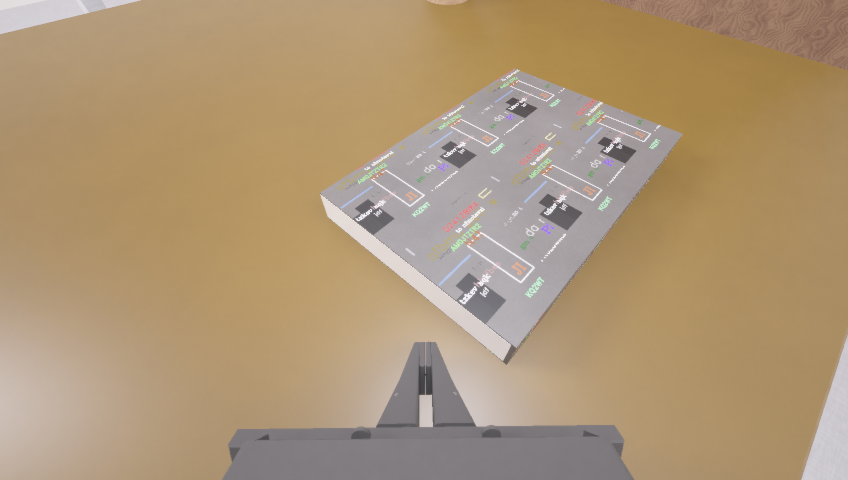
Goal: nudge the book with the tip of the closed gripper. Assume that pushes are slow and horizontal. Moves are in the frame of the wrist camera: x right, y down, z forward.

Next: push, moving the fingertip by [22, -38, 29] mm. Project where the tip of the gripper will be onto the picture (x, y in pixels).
[469, 260]

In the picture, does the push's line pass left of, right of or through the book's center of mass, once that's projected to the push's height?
Through it

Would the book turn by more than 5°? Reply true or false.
false
